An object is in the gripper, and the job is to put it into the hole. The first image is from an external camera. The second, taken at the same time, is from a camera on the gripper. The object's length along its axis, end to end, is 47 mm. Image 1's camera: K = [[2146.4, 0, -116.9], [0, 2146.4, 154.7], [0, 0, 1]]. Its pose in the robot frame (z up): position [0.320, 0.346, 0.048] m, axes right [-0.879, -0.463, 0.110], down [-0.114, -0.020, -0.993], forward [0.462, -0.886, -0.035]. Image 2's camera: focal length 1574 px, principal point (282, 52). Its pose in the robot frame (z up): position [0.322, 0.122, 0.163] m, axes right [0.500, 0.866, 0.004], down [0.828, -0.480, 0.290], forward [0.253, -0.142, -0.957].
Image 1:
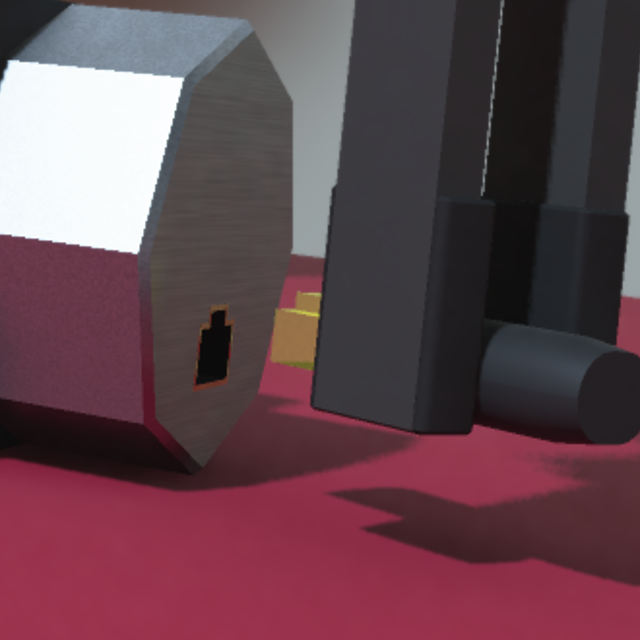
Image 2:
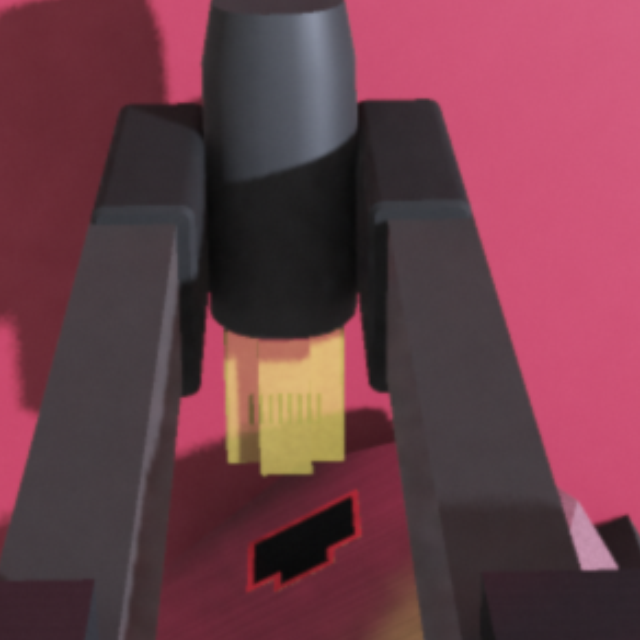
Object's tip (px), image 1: (305, 335)
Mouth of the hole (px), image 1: (213, 354)
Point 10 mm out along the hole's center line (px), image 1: (287, 366)
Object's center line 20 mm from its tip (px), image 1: (425, 360)
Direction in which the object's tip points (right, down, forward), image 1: [-0.55, -0.07, 0.84]
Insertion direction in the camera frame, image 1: [-0.88, -0.11, 0.46]
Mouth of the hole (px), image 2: (303, 540)
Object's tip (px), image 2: (285, 445)
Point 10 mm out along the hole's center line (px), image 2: (256, 469)
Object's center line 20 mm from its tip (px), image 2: (282, 266)
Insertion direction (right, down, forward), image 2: [0.50, 0.83, 0.25]
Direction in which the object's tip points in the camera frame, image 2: [0.02, 0.95, 0.31]
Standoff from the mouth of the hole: 13 mm
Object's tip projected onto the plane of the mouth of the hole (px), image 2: (350, 544)
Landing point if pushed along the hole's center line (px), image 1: (204, 319)
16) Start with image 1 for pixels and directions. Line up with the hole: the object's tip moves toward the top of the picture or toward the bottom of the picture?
Down
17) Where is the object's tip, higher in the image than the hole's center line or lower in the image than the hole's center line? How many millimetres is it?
4 mm higher
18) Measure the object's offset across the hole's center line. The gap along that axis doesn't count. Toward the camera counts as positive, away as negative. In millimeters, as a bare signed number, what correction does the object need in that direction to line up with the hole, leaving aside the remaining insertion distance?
-6
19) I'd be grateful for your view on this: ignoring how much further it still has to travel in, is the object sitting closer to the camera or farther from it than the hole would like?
closer
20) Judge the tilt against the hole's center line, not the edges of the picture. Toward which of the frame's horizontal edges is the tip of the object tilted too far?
Toward the top edge
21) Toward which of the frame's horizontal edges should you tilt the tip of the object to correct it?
Toward the bottom edge
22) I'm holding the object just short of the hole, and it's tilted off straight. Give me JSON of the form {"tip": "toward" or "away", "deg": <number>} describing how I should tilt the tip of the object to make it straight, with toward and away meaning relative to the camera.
{"tip": "toward", "deg": 29}
